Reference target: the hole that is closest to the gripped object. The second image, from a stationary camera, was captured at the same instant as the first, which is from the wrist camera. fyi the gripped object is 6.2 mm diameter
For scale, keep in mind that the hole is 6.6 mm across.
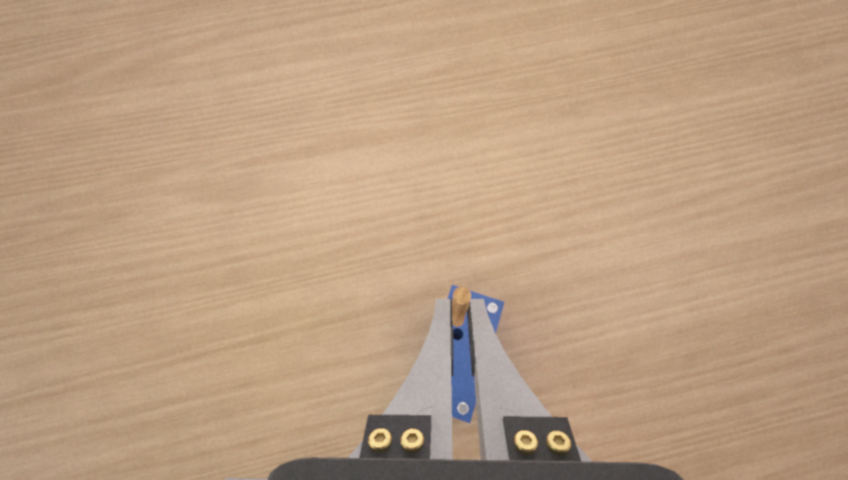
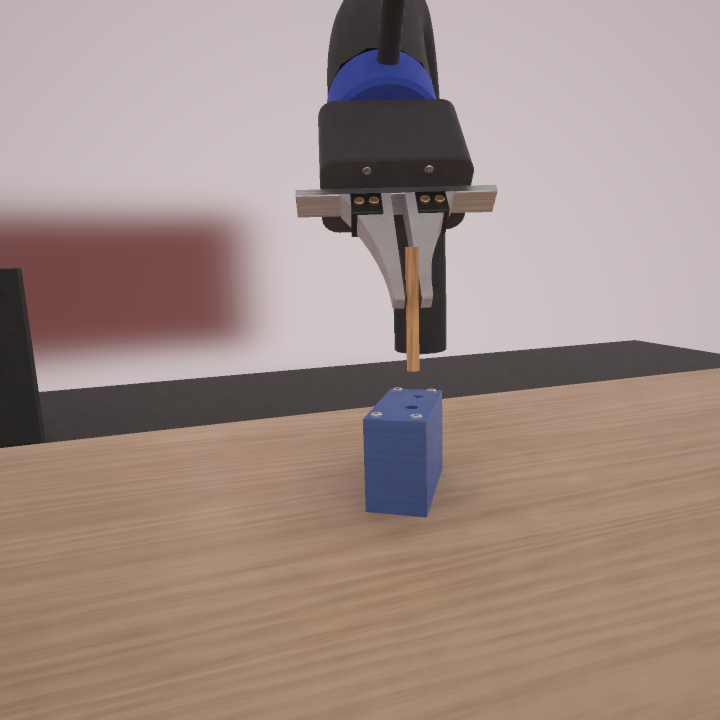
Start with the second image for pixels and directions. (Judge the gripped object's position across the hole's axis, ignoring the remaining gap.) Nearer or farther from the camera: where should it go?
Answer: farther
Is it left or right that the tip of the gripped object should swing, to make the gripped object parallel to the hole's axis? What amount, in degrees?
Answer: 0°
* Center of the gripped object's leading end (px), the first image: [457, 320]
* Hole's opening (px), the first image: [457, 334]
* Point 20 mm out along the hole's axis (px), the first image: [458, 329]
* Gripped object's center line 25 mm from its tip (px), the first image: [459, 311]
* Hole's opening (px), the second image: [411, 407]
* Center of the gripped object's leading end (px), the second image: [413, 370]
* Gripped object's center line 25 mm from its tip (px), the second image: [412, 320]
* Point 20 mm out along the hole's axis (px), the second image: [410, 368]
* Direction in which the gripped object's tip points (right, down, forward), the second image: [0.03, 0.98, 0.17]
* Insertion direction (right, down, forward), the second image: [0.03, 0.98, 0.18]
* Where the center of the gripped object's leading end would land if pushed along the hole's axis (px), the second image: [413, 409]
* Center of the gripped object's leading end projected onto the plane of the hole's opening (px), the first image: [456, 325]
